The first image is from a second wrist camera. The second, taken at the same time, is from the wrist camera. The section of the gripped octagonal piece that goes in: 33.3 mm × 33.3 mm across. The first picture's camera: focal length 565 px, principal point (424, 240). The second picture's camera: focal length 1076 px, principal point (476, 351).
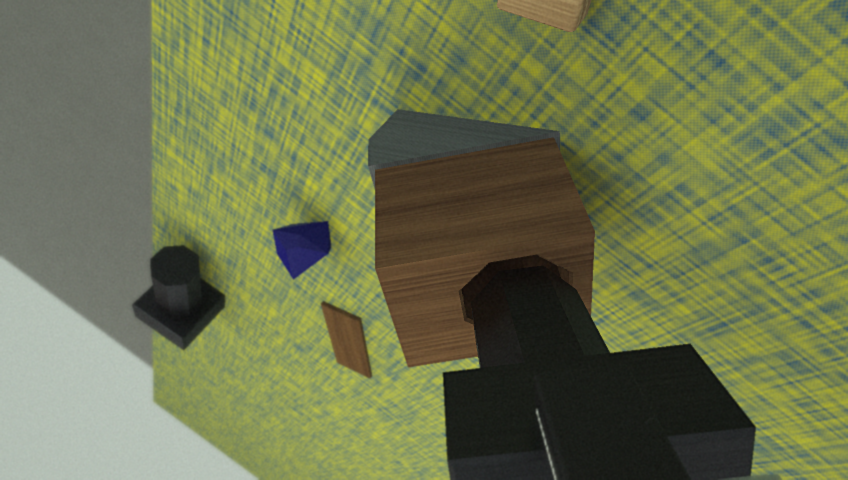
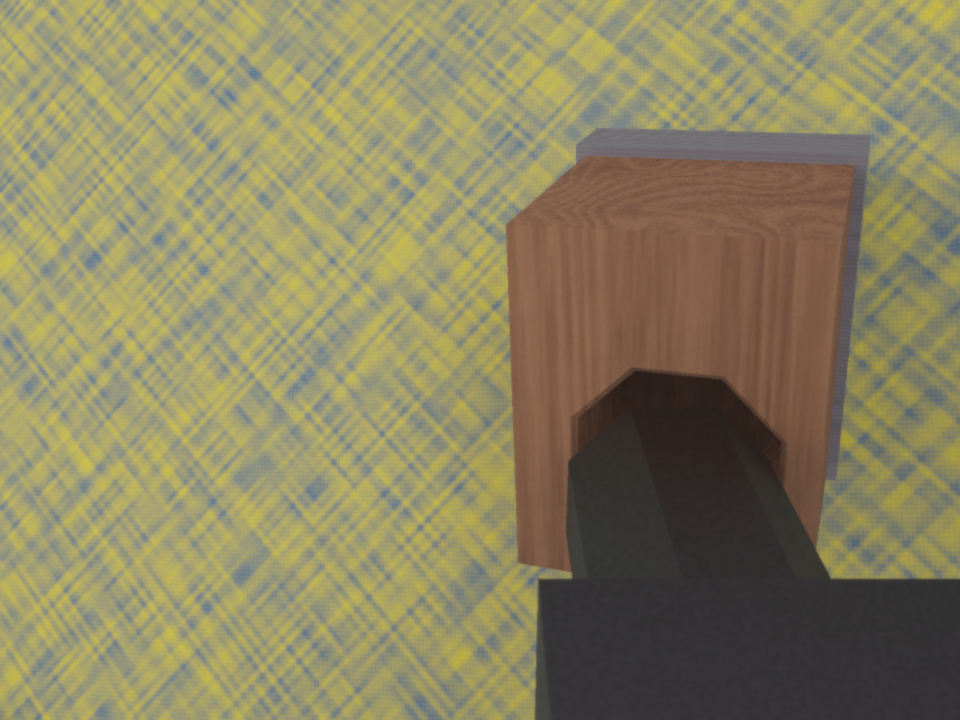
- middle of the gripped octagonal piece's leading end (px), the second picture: (666, 496)
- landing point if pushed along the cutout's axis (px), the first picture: (520, 296)
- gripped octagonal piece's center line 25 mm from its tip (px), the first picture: (539, 360)
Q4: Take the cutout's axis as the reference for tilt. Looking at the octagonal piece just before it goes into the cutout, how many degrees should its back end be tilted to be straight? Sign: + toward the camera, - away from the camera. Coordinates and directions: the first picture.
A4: -20°
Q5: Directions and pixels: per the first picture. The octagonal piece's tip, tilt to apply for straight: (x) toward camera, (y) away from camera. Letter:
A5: x
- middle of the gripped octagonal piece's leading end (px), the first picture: (524, 314)
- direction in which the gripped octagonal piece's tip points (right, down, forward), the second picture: [0.00, -0.38, 0.92]
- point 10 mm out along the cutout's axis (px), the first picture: (522, 321)
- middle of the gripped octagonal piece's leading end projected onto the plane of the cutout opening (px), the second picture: (674, 474)
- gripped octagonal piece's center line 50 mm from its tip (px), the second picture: (730, 699)
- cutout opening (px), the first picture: (516, 297)
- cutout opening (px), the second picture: (674, 468)
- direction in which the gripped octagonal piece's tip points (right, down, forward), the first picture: [0.00, -0.38, 0.92]
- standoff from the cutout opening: 8 mm
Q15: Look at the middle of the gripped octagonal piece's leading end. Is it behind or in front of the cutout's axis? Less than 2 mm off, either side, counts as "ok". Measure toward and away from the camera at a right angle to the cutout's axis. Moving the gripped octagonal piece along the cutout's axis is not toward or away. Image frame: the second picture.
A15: ok
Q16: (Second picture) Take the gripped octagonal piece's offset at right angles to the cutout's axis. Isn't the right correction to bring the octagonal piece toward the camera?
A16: Yes
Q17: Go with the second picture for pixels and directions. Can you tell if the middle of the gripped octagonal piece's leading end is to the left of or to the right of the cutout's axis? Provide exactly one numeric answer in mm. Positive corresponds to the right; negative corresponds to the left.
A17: 0
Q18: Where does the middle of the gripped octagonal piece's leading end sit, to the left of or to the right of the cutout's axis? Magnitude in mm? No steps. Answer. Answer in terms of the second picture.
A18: 0 mm
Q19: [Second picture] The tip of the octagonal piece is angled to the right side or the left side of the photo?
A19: It is angled to the left side.
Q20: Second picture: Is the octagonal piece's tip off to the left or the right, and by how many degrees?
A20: The left, 19°
